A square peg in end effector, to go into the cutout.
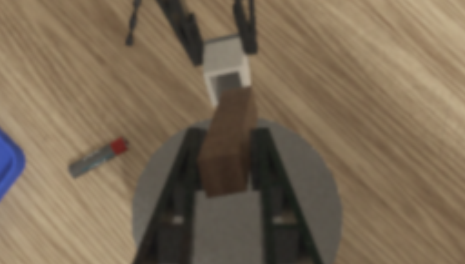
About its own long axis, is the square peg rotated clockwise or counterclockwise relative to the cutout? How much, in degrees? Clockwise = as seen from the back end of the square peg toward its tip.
0°

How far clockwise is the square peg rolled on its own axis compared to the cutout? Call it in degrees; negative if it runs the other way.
0

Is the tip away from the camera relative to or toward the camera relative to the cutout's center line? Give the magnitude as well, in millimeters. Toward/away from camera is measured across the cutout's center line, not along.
toward, 3.5 mm

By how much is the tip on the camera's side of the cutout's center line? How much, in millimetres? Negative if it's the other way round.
3.5

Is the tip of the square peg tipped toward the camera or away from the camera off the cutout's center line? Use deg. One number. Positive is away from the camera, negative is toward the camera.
19

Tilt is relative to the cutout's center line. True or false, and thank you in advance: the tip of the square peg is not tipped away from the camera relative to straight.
False

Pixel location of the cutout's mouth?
[227, 86]

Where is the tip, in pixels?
[240, 102]

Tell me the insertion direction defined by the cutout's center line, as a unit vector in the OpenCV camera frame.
[0.00, -0.37, 0.93]

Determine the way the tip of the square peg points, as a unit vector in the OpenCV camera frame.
[0.08, -0.04, 1.00]

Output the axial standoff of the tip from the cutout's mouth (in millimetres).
14.8 mm

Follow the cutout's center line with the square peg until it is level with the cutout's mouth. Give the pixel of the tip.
[239, 76]
